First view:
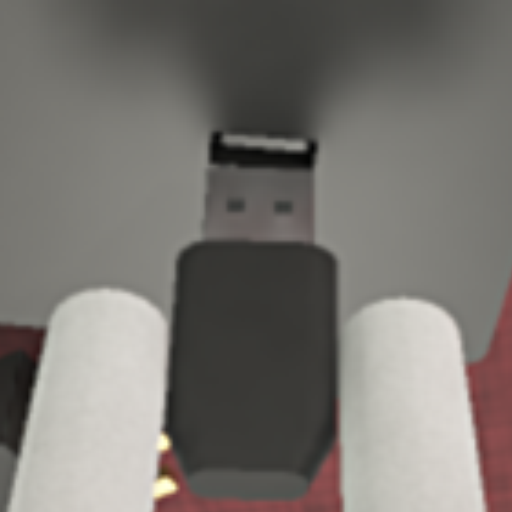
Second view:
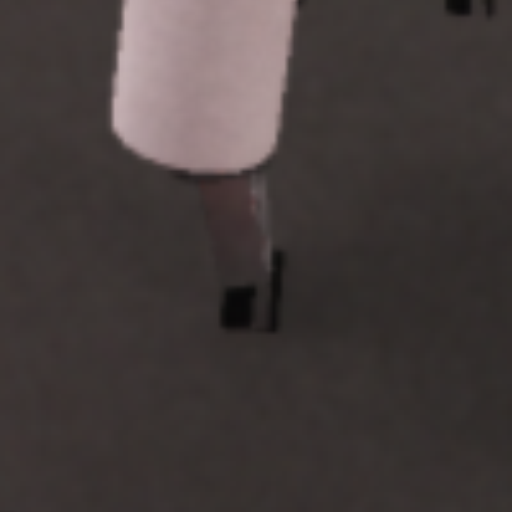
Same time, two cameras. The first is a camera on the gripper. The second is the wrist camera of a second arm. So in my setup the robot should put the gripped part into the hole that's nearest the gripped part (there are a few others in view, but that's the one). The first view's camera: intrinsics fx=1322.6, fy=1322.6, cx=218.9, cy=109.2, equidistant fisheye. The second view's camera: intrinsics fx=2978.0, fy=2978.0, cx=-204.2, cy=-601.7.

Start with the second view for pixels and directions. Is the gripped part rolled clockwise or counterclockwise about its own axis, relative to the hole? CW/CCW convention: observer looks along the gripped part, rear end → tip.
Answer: Counterclockwise
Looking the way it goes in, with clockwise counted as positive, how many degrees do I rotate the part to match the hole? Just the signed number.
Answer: +5
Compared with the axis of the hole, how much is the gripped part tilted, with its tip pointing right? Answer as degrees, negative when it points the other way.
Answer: 11
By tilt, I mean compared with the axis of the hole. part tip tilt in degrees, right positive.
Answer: 11
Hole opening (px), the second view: [252, 288]
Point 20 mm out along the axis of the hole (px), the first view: [258, 272]
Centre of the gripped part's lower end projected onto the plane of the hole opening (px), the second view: [244, 286]
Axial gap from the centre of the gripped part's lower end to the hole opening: 4.0 mm
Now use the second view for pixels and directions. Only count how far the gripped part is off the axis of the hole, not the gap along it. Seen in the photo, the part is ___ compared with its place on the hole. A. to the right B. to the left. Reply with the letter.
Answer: B
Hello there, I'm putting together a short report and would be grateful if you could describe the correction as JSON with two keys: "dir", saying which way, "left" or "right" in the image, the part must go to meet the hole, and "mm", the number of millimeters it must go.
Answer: {"dir": "right", "mm": 0.7}
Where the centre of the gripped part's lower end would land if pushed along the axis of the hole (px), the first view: [261, 157]
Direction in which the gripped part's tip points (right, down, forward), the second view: [0.22, 0.93, 0.28]
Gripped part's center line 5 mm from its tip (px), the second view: [234, 198]
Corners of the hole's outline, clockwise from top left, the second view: [228, 244], [284, 249], [277, 333], [218, 328]
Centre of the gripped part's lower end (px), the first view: [260, 179]
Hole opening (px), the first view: [262, 152]
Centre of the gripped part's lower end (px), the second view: [245, 247]
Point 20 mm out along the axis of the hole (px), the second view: [256, 88]
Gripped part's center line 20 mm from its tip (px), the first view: [254, 328]
